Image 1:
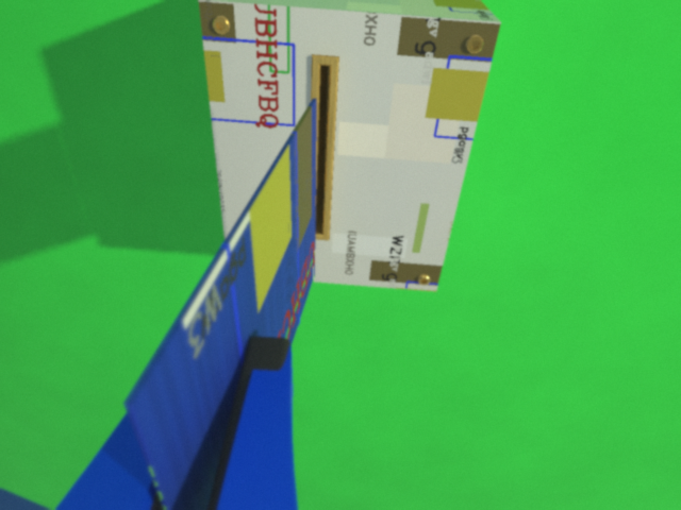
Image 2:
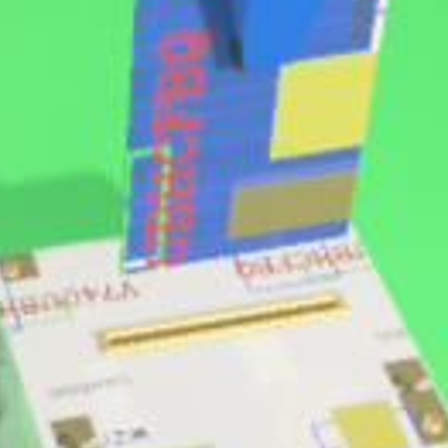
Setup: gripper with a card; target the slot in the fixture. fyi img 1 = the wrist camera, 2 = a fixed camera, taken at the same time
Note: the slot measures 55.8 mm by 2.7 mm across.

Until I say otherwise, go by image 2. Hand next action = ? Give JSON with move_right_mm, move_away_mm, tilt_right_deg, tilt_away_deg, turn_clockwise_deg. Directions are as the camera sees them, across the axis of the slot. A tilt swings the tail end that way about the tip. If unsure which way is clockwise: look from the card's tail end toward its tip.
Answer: {"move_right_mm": 0.1, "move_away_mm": 0.1, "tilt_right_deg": 2, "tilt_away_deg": -6, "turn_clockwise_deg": 1}
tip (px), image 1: (314, 197)
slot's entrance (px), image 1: (321, 160)
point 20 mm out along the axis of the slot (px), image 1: (315, 193)
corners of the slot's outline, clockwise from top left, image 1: (319, 65), (329, 66), (322, 235), (314, 234)
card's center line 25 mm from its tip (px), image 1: (291, 252)
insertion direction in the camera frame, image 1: [0.06, -0.61, 0.79]
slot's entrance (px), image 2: (224, 320)
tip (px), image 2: (234, 255)
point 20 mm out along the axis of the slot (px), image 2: (233, 261)
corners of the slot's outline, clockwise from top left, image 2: (107, 336), (334, 297), (338, 305), (110, 344)
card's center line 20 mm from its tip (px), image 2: (242, 185)
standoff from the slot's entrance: 22.1 mm
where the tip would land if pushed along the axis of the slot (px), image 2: (223, 320)
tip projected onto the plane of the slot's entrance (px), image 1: (321, 160)
